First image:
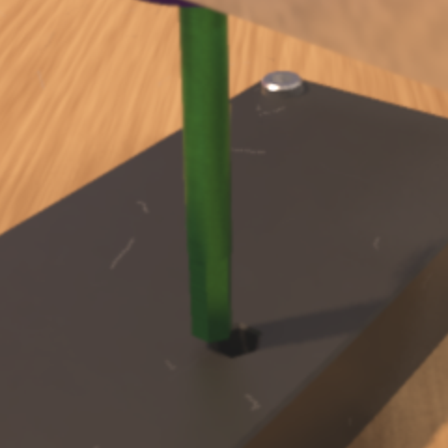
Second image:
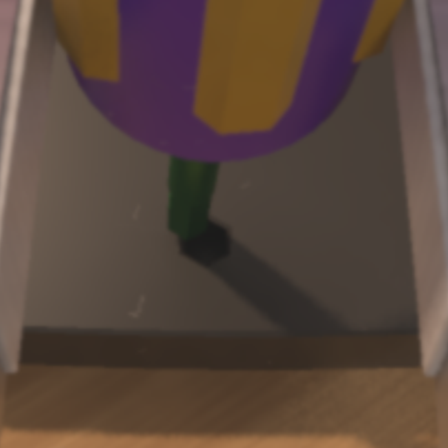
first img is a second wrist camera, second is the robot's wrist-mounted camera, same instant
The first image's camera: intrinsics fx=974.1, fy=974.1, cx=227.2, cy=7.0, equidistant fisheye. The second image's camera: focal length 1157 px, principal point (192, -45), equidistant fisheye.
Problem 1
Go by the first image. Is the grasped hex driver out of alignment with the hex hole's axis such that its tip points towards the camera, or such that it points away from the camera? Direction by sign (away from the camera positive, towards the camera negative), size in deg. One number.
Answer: -3
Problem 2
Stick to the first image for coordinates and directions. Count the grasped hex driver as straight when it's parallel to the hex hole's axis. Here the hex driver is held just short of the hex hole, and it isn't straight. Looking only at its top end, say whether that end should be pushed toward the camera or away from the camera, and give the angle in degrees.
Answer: Toward the camera, 3°
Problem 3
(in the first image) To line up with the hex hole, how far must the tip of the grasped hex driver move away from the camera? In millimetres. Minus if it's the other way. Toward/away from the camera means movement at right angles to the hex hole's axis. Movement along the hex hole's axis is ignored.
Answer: +0.4
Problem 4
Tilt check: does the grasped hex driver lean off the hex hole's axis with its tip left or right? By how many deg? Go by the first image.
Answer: Left, 2 degrees
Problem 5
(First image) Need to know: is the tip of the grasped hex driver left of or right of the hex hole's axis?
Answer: Left
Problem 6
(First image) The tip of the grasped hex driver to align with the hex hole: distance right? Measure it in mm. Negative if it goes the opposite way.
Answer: +2.4
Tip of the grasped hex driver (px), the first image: (212, 332)
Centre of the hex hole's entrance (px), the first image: (235, 339)
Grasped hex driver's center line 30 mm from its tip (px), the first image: (204, 58)
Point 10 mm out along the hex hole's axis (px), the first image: (230, 262)
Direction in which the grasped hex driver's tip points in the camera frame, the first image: [0.02, 0.95, 0.30]
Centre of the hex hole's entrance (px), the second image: (205, 240)
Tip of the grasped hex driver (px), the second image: (186, 220)
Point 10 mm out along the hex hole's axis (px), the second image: (204, 205)
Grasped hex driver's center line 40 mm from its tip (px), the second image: (213, 22)
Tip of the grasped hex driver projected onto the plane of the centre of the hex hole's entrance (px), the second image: (187, 225)
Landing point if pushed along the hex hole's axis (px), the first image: (213, 343)
